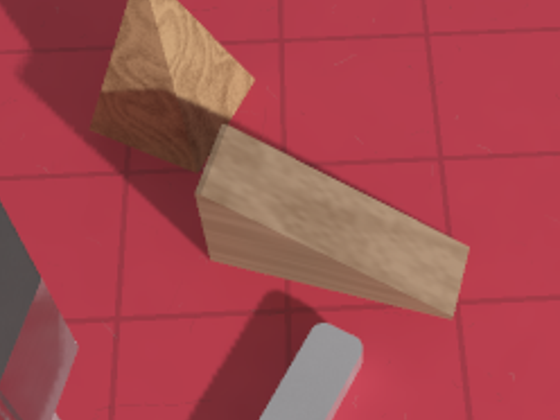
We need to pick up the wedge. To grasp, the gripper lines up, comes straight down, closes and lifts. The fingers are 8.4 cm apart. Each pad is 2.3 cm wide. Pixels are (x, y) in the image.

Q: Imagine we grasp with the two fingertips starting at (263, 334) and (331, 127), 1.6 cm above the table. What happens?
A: It's held firmly, and lifts cleanly.
